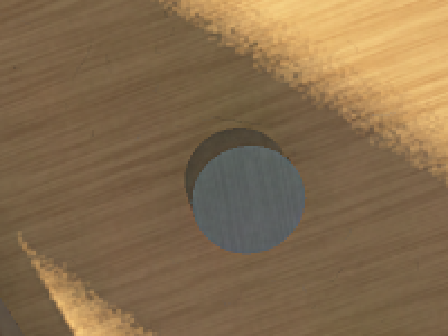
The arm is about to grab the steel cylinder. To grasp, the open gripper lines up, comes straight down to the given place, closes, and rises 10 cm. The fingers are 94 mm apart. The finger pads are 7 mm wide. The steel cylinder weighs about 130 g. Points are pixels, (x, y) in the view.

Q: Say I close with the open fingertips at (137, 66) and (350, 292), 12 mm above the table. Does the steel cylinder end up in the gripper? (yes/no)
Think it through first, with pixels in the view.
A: Way in: clear.
The fingers overlap it by 8 mm from their tips.
Width at the pads: 31 mm
Once gripped, the pads press on it head-on.
Weight: about 130 g
Center of mass: (242, 189), 3 mm horizontally from the middle of where it's gripped
The pads can hold that.
Answer: yes
